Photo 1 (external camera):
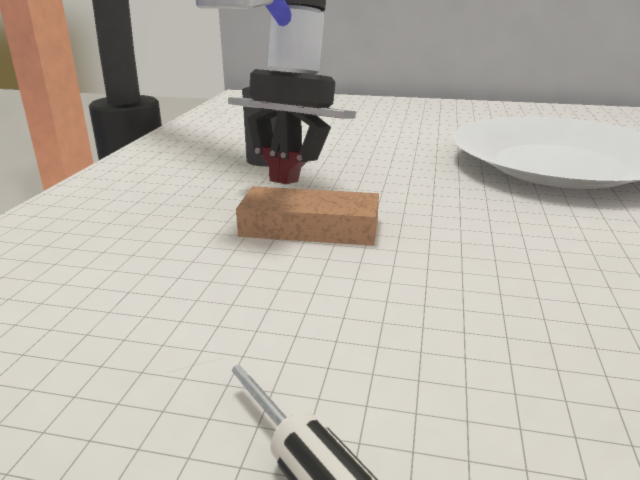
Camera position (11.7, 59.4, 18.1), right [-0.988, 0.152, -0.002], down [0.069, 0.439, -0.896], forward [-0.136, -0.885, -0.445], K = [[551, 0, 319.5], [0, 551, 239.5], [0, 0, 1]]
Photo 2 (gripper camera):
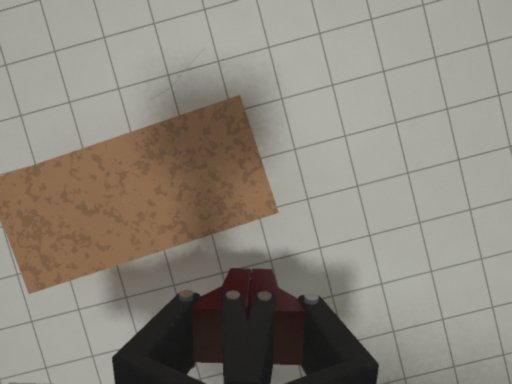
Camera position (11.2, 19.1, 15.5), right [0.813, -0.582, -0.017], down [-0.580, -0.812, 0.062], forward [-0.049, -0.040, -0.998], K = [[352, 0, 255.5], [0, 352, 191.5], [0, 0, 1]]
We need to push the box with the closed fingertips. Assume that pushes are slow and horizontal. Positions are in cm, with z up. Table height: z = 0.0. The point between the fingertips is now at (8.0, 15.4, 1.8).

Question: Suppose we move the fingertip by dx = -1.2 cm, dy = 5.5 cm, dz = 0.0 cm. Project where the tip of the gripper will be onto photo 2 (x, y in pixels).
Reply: (143, 196)

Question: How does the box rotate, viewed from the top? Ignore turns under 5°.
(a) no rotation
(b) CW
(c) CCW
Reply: c
